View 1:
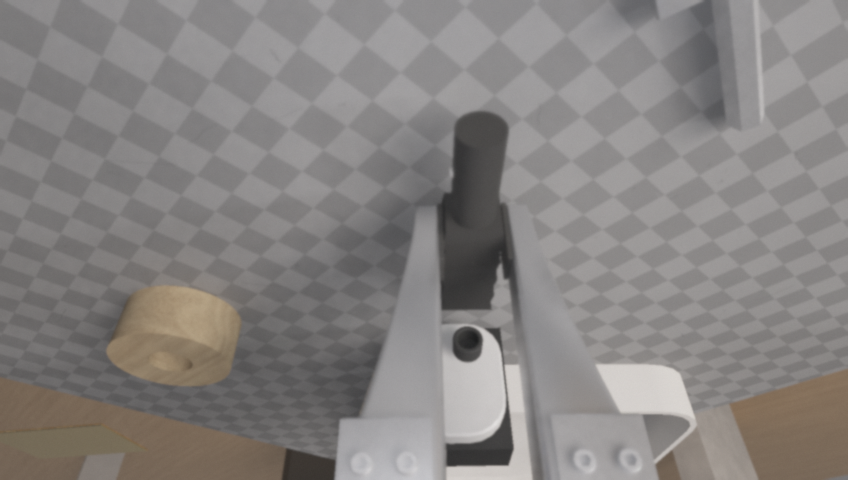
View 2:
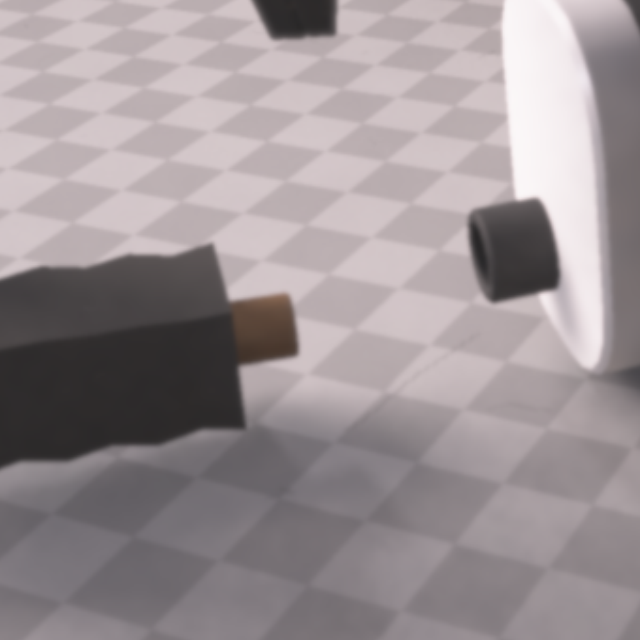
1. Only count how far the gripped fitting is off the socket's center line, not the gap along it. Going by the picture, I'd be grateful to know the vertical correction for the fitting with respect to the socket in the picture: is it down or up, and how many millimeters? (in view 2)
Up, 3 mm
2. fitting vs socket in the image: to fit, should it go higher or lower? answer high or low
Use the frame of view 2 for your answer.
high
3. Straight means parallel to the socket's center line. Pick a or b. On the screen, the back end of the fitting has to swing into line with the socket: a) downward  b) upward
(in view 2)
a
